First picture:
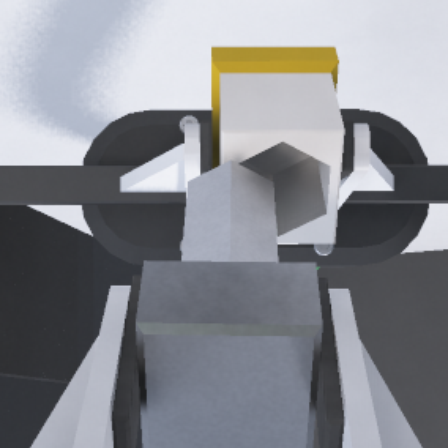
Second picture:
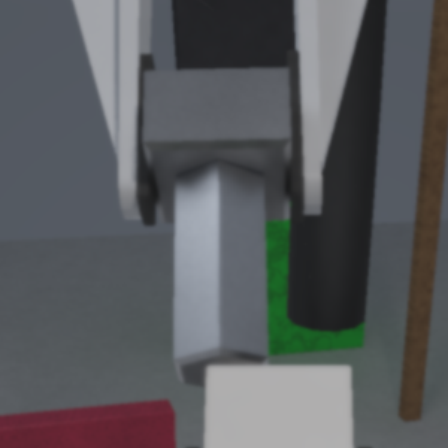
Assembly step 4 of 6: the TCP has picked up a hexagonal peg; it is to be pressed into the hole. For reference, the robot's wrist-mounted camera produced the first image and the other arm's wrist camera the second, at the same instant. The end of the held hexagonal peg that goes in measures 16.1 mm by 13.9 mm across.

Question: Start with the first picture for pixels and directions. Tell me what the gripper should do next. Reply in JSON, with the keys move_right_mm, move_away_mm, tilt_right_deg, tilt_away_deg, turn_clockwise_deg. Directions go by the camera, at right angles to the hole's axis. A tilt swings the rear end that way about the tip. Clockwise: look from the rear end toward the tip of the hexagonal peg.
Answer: {"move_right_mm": 8.4, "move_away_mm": 0.9, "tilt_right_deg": 1, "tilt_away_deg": 1, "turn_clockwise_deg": 0}
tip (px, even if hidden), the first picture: x=230, y=200
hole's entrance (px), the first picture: x=280, y=190
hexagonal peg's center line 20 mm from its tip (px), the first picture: x=229, y=270
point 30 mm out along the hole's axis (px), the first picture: x=293, y=299
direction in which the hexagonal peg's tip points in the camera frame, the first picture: [0.02, -0.57, 0.82]
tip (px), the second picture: x=222, y=373
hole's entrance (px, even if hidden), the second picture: x=278, y=393
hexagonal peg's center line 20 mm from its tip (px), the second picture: x=221, y=256
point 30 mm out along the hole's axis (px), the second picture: x=278, y=218
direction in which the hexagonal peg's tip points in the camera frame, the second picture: [0.03, 0.94, -0.33]
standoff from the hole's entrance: 3.2 mm
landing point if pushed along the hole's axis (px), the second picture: x=222, y=393
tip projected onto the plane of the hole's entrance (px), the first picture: x=230, y=189
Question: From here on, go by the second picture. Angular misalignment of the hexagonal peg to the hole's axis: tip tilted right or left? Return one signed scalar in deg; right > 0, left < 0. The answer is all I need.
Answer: +1
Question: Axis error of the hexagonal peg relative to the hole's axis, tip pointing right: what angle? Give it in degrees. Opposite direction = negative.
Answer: +1
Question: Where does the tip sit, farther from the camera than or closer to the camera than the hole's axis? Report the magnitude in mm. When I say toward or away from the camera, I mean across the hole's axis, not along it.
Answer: 0.4 mm farther
